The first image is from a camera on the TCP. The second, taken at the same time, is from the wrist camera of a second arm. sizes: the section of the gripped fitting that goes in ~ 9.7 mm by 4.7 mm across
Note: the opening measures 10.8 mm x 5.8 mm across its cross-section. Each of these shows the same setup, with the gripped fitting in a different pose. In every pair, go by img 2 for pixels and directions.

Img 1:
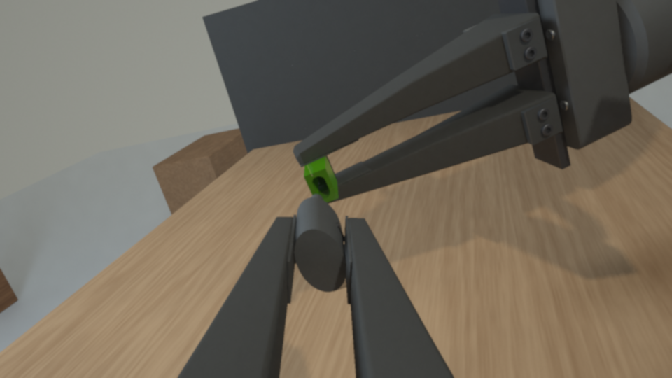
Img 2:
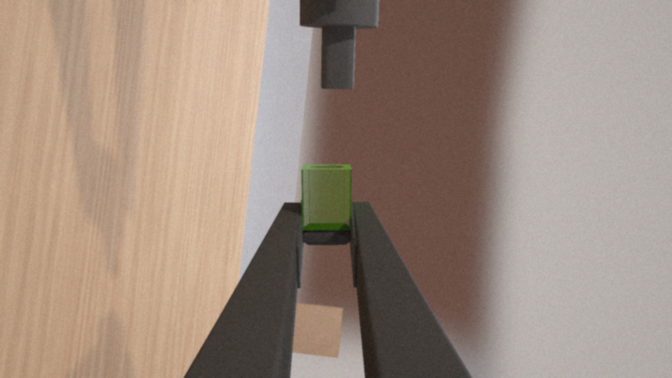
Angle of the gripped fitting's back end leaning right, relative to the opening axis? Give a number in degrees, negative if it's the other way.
1
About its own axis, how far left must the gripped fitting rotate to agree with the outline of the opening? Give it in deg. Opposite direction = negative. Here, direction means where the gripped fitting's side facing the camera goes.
-1
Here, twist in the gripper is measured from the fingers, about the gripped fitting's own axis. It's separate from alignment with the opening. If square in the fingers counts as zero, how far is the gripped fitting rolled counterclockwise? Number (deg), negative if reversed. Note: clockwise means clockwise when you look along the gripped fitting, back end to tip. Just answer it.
22
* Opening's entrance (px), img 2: (326,166)

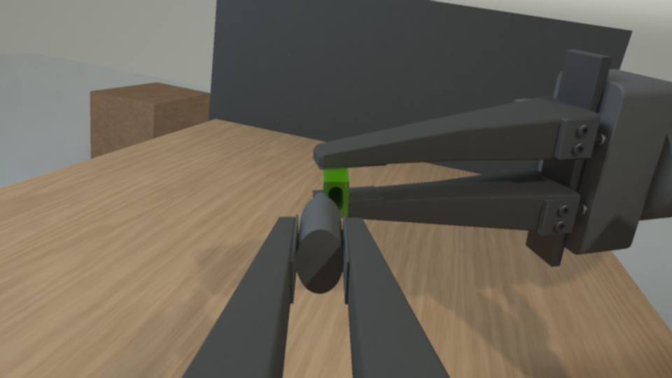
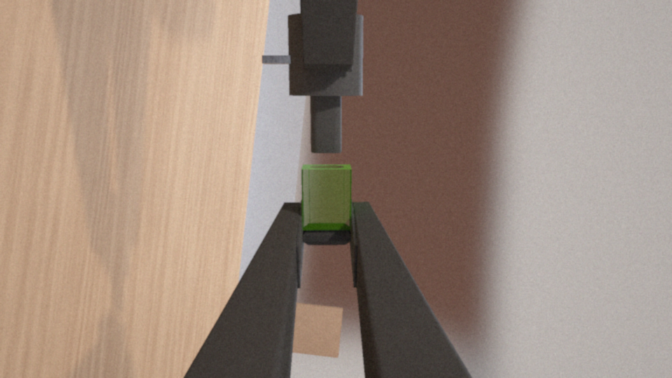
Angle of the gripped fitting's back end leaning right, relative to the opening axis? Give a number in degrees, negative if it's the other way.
0
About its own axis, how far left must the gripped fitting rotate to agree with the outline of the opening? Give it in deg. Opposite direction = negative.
0
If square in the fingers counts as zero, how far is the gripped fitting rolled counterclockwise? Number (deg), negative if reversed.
0
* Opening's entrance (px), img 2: (326,166)
